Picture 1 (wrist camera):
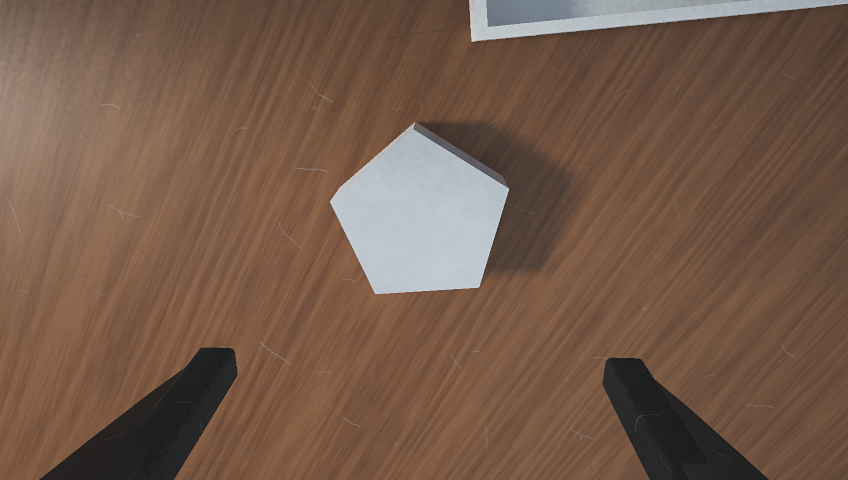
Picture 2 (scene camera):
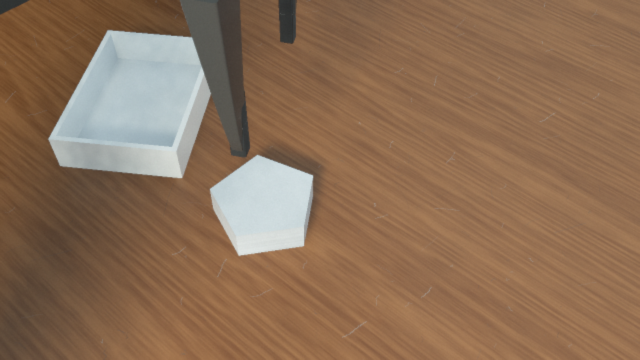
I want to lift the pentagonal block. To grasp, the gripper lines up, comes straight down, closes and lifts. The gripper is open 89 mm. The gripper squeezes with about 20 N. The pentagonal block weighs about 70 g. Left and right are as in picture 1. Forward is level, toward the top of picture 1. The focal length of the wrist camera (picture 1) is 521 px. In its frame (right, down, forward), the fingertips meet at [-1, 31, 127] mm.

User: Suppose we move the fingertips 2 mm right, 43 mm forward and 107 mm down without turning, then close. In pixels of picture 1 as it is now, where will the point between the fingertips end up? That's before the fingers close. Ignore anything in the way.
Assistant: [430, 125]

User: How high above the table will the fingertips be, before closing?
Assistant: 10 mm

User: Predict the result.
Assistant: A finger catches its edge, and pushes it aside.
